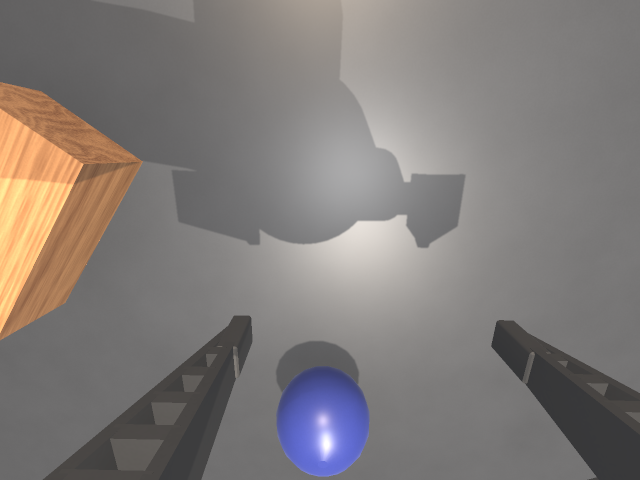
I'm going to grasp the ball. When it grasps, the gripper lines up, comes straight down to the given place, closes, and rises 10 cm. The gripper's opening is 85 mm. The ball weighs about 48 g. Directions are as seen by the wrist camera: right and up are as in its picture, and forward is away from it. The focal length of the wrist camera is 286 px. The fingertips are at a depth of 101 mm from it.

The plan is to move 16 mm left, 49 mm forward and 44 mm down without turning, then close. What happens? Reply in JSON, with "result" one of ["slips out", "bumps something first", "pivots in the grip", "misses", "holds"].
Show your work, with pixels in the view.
Open fingertips: [243, 382] and [405, 385]
Their height above the table: 33 mm
Way in: clear.
The fingers overlap it by 2 mm from their tips.
They meet a corner or a slope.
That's too steep for friction to hold.
Answer: {"result": "slips out"}
